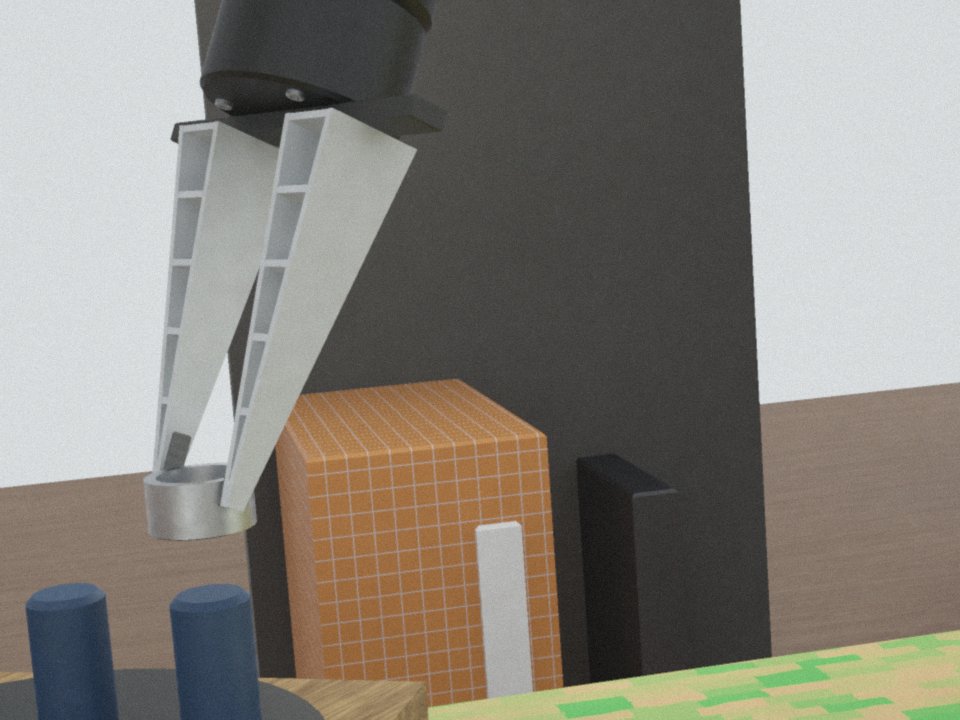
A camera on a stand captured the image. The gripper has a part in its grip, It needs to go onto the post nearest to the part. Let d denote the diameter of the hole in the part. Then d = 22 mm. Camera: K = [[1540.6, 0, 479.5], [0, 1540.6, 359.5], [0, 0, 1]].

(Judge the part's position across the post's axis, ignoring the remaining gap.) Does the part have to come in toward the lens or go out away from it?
out

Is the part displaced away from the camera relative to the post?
No
